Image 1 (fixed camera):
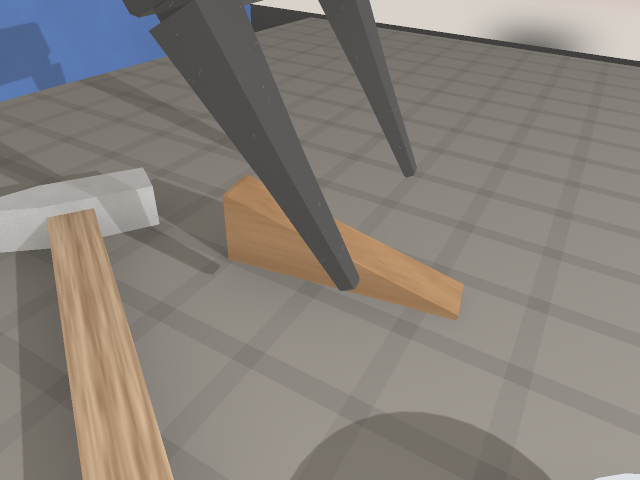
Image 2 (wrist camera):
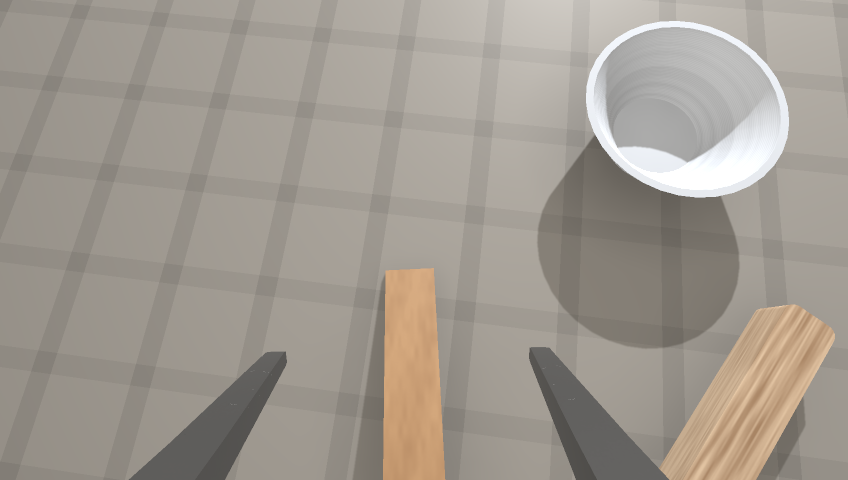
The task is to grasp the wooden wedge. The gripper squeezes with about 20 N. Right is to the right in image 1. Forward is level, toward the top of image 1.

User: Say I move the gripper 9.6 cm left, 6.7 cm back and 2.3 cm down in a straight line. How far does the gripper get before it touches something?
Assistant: About 5.7 cm
